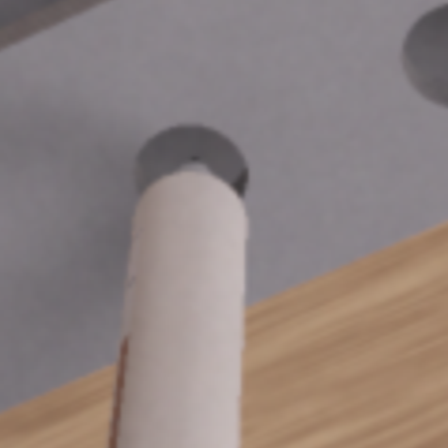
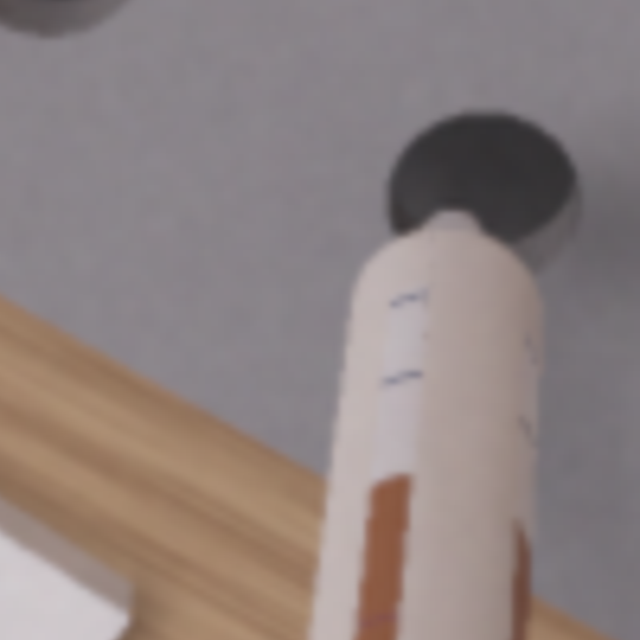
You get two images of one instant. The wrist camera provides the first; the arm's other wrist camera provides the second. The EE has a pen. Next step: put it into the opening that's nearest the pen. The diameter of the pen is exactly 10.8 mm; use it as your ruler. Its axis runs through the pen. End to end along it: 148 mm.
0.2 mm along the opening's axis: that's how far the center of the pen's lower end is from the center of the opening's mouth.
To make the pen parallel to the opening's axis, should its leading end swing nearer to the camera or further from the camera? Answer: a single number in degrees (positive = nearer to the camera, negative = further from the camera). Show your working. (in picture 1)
Leading end at [195, 161]
50 mm back along its center line: [175, 409]
If it were straight, that would be at [174, 430]
The difference has a component of 20.9 px nearer to the camera
At about 9.83 px/mm, that's 20.9 / 9.83 = 2.1 mm
Its back end leans asin(2.1 / 50) = 2° that way, so its leading end points further from the camera
Answer: 2
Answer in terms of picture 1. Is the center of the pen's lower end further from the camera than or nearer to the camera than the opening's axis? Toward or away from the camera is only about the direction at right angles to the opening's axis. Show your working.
Picture 1: leading end at [195, 161], opening at [190, 175]
Picture 2: leading end at [455, 209], opening at [484, 201]
Let g be the gap along the axis, d the offset away from picture 1's camera, and s the offset to the right in picture 1
s ≈ 0.3 mm
In picture 1 it looks -1.5 mm out along the axis: 0.47 g + 0.88 d = -1.5
In picture 2 it looks 0.5 mm out along the axis: 0.41 g - 0.38 d - 0.83 s = 0.5
Solving: g = 0.2 mm, d = -1.8 mm
Answer: nearer
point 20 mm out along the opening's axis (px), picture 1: [182, 272]
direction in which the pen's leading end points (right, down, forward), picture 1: [0.01, -0.45, 0.89]
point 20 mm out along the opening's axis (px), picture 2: [487, 347]
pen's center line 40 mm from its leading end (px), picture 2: [428, 538]
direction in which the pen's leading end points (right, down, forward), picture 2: [0.01, -0.45, 0.89]
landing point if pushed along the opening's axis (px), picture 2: [455, 208]
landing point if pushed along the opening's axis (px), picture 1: [195, 160]
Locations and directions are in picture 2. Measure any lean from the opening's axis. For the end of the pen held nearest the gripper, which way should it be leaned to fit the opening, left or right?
right
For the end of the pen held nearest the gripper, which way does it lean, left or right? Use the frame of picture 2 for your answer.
left
